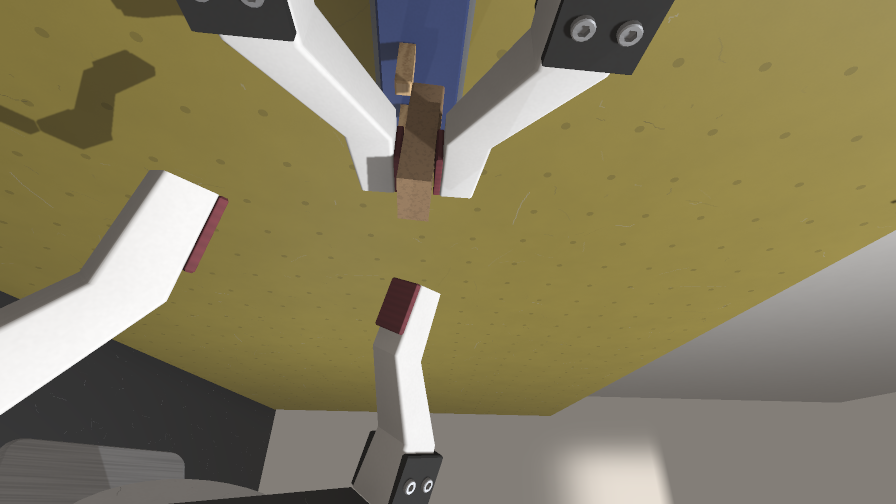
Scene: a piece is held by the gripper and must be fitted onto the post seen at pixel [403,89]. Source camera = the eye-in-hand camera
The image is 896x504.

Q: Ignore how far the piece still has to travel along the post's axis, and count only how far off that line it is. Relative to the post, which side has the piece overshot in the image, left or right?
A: Right

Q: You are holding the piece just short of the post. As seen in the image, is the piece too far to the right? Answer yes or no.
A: Yes

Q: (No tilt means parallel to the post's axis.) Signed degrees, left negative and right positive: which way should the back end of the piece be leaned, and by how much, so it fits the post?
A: +3°

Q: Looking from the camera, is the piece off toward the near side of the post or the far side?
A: Near side
